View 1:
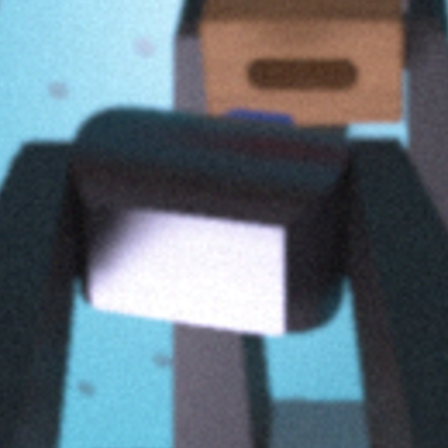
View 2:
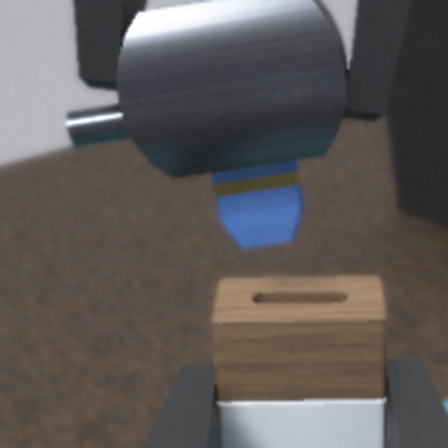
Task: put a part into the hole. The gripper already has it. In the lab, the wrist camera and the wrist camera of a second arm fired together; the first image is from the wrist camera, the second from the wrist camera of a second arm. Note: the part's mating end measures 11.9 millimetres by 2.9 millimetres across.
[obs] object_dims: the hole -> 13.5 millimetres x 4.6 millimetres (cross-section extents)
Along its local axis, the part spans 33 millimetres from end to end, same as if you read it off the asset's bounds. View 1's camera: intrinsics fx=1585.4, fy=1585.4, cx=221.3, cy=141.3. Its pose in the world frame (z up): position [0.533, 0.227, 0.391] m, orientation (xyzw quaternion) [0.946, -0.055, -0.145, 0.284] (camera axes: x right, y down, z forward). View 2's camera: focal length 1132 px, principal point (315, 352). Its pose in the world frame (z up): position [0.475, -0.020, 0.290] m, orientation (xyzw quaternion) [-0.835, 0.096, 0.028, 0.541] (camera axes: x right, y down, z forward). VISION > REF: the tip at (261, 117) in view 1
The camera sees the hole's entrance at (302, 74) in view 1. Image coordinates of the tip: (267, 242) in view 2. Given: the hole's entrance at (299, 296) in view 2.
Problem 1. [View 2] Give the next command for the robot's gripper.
Swing the part's back end 8.0° to the right and 7.4° nearer to the camera, pivoting on its tip. Twist it 2.3° anticlockwise, as seen from its back end. Shift the part 4.4 mm to the right. Then guide it straight in.
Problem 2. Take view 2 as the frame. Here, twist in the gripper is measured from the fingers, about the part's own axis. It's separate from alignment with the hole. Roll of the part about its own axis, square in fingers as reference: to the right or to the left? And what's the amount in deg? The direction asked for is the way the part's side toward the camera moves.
right, 0.2°
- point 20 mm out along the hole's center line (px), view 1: (290, 173)
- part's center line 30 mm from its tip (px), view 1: (192, 253)
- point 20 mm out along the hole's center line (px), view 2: (296, 160)
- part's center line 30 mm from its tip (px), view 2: (228, 21)
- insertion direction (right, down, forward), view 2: [0.01, 0.89, 0.45]
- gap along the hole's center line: 8.5 mm
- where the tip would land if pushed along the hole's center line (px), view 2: (269, 298)
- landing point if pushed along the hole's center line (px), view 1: (267, 77)
